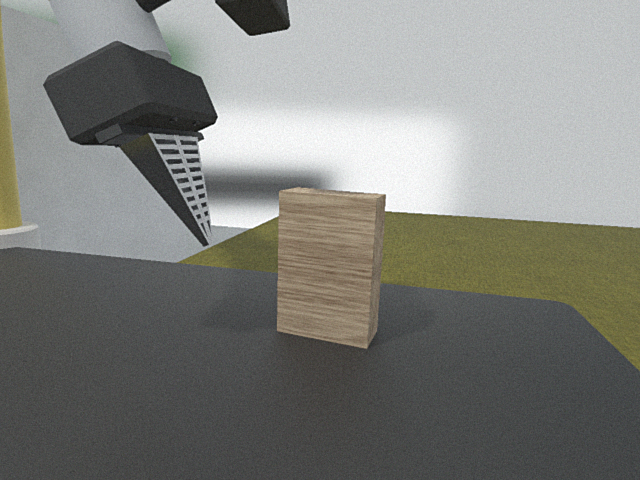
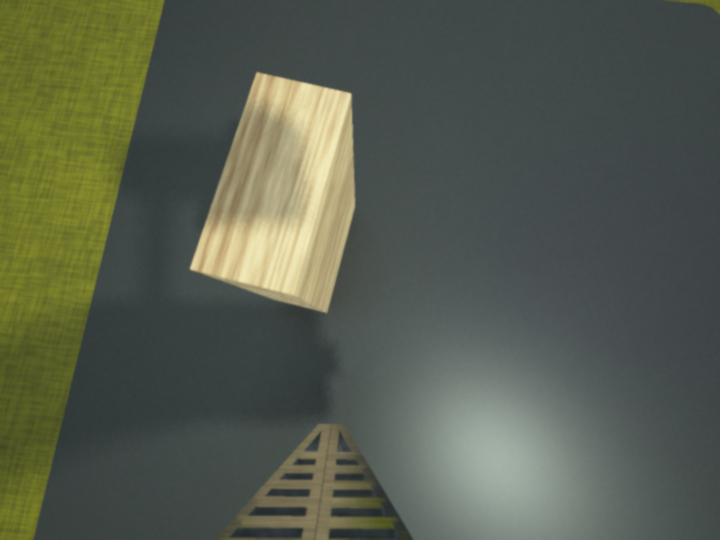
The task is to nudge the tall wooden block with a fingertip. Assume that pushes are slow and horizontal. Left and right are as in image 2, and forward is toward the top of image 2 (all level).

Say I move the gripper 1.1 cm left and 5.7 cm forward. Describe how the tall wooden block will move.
It slides along with almost no turn.

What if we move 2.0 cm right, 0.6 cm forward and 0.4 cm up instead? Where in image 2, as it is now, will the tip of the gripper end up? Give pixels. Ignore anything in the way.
(385, 415)
